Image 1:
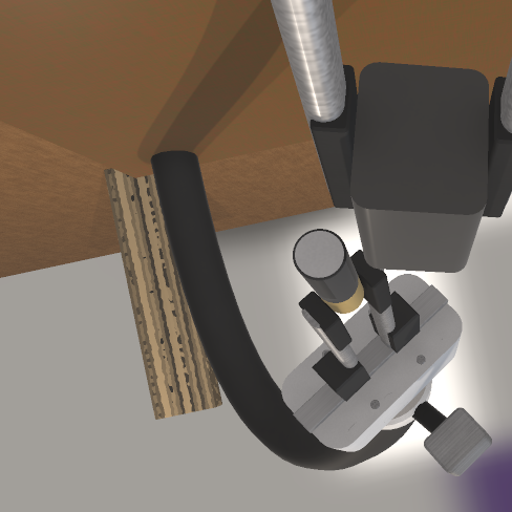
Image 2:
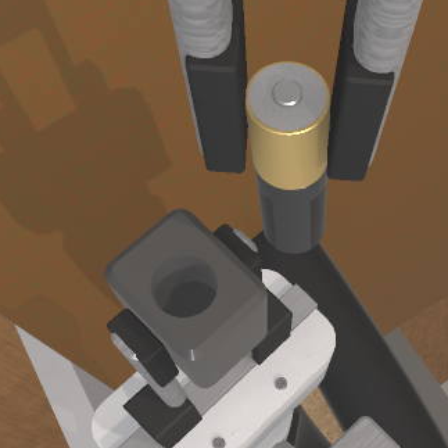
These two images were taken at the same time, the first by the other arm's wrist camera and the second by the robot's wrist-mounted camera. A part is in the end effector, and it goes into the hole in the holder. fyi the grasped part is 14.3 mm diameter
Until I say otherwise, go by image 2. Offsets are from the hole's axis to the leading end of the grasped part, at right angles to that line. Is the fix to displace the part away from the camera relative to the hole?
No
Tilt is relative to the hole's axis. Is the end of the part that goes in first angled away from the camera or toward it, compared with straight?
toward
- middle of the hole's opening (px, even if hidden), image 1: (422, 218)
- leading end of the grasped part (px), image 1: (319, 254)
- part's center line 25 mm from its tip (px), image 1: (333, 277)
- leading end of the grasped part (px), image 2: (294, 225)
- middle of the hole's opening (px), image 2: (184, 285)
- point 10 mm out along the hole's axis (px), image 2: (178, 271)
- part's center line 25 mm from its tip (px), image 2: (291, 171)
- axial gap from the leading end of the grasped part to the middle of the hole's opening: 6.9 mm
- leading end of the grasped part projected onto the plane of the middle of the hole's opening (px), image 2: (293, 237)
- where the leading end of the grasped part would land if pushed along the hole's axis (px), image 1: (315, 244)
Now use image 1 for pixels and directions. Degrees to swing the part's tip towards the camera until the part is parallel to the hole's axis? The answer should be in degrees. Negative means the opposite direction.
-3
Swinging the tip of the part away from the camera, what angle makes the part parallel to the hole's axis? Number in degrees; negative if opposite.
3
